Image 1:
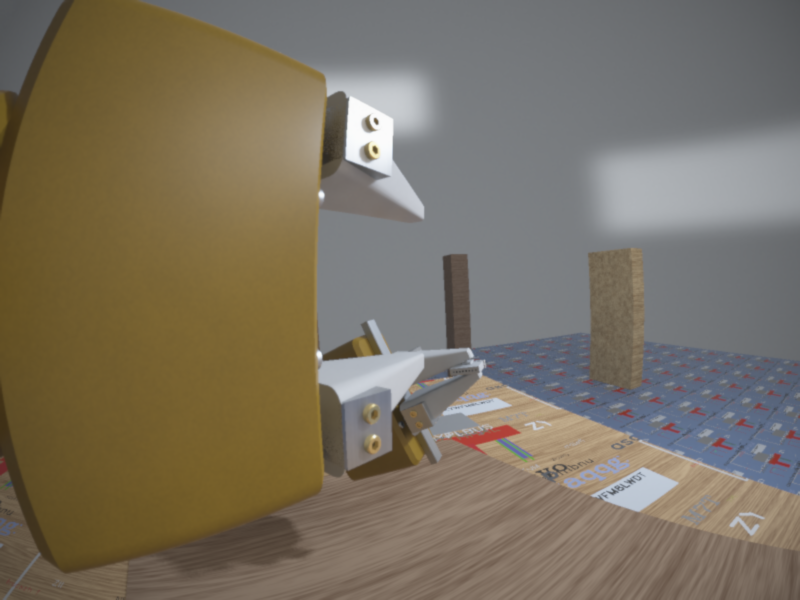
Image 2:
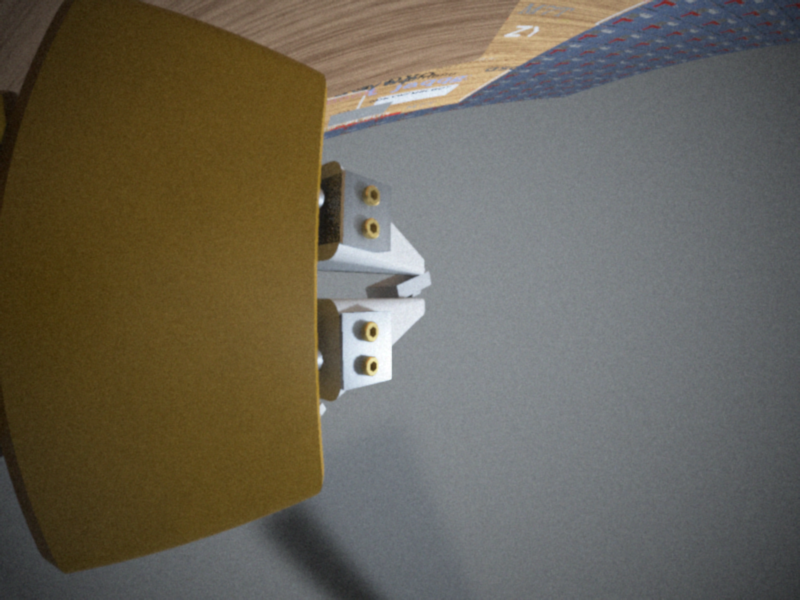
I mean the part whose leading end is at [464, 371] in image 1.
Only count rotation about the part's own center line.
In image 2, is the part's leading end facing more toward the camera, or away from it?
Away
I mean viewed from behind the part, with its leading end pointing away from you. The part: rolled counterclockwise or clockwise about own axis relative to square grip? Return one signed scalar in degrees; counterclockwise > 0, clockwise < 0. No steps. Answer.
17
